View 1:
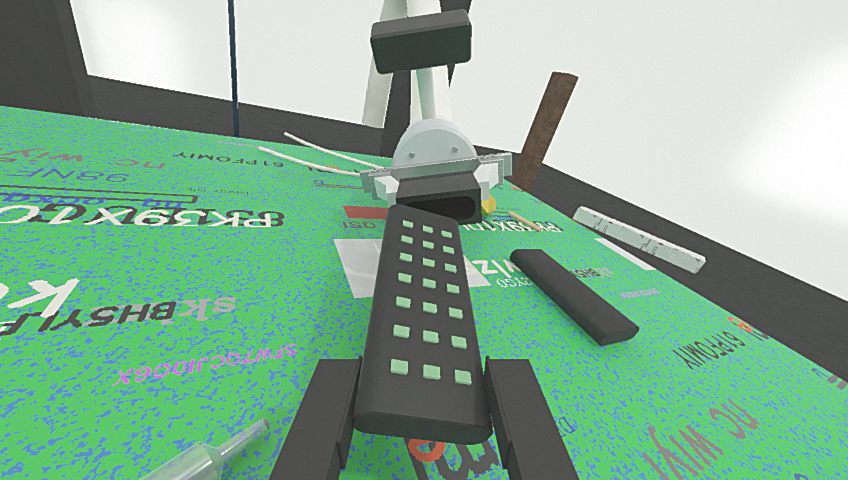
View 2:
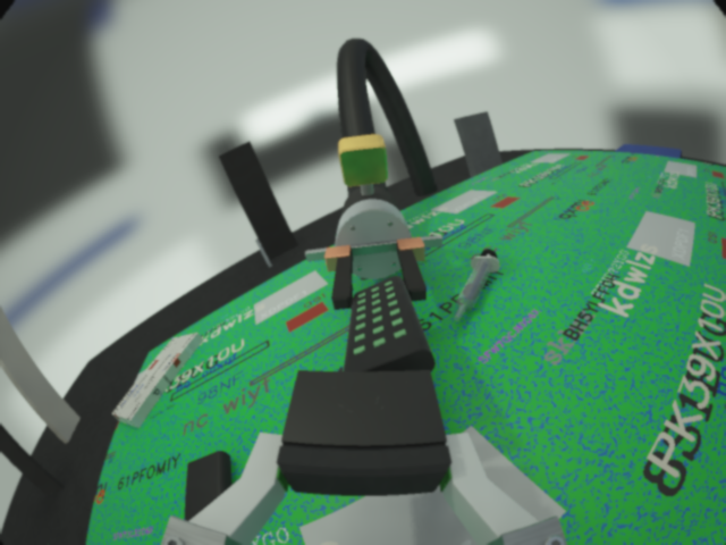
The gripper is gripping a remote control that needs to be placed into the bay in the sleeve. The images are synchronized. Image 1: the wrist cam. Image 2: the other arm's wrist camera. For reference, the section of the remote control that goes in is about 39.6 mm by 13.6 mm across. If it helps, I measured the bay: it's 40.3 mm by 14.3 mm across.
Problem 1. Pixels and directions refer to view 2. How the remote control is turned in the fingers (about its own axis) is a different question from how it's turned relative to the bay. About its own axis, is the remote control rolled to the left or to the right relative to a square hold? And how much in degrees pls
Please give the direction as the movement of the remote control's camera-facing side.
Left, 18°
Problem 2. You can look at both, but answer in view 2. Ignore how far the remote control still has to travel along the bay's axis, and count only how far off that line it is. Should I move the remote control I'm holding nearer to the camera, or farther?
I should move it nearer.
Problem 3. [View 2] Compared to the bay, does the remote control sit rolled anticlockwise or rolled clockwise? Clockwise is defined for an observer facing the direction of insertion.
Clockwise
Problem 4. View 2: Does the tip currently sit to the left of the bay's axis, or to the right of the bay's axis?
Right
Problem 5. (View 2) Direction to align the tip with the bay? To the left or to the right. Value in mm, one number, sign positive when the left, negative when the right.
10
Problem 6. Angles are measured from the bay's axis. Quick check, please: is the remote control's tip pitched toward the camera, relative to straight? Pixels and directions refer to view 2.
Yes
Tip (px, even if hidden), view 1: (422, 221)
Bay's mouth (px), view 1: (439, 210)
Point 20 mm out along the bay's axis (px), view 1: (441, 225)
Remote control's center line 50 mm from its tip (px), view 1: (423, 289)
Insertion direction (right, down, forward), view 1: [0.00, -0.47, 0.88]
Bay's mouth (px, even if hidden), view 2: (364, 390)
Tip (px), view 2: (388, 376)
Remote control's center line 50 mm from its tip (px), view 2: (382, 322)
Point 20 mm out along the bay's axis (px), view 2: (364, 355)
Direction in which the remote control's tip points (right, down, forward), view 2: [-0.01, 0.29, -0.96]
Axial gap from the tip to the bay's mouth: 9 mm
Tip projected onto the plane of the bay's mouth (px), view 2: (389, 392)
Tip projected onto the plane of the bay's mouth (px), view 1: (422, 214)
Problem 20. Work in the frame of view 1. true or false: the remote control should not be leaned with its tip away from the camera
false
